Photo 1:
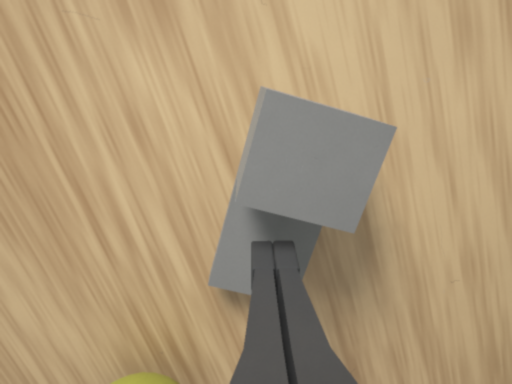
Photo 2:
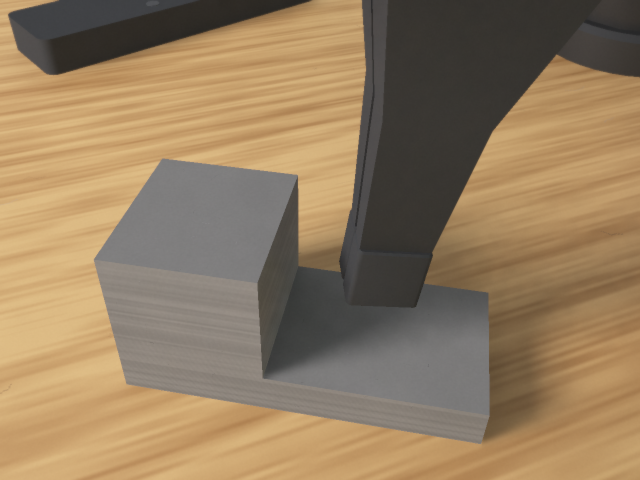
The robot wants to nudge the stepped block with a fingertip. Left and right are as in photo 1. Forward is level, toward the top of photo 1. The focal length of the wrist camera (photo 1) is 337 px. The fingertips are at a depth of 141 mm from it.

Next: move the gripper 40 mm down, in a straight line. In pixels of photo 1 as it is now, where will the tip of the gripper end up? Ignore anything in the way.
(266, 220)

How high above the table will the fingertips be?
-10 mm

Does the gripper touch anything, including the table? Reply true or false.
true

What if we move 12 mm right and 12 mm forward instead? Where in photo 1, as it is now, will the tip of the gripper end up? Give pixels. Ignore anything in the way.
(302, 232)
